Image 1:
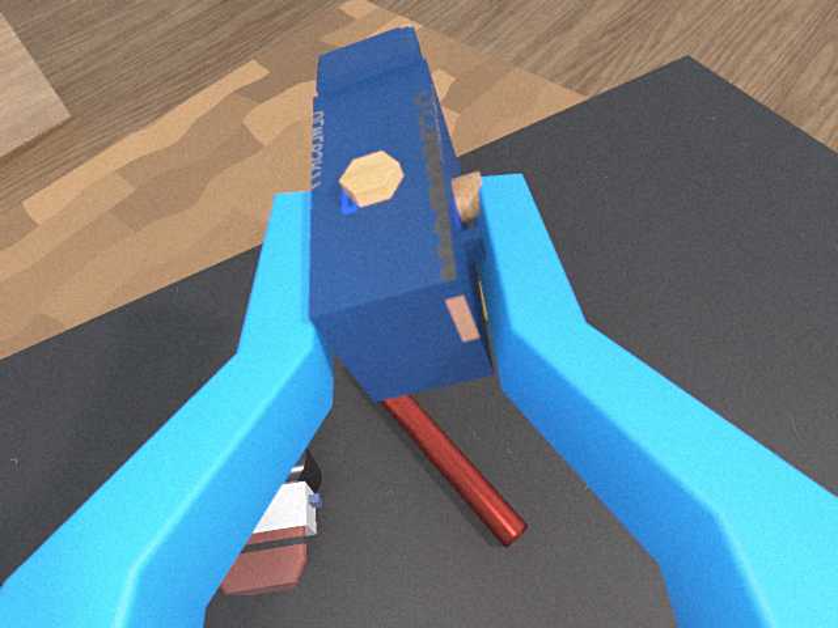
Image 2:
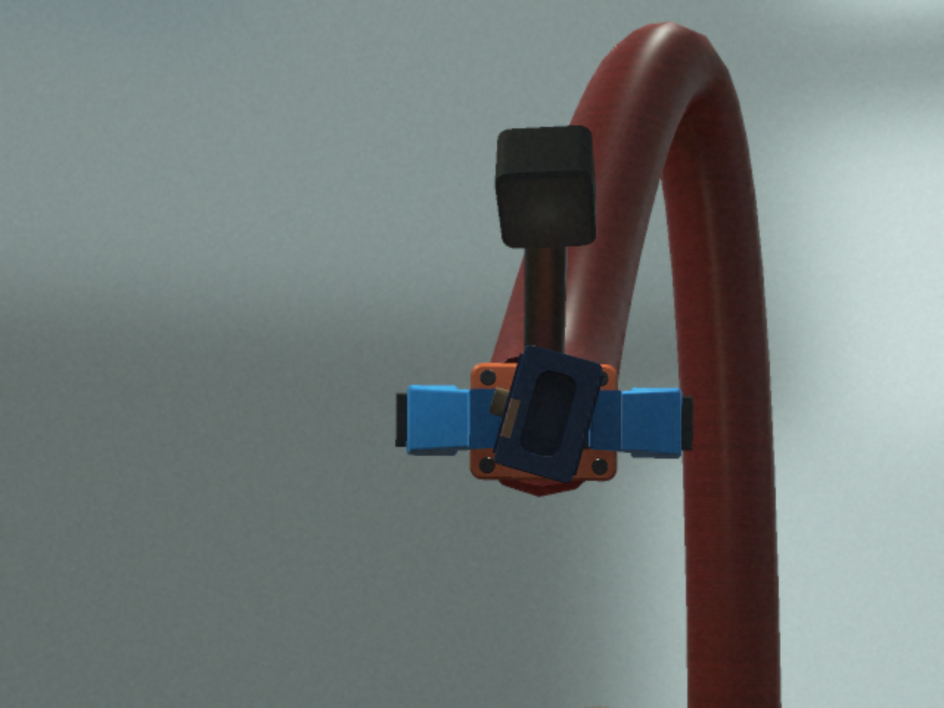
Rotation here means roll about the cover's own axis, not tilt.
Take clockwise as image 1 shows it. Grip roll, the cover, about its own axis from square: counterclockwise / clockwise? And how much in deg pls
15° counterclockwise
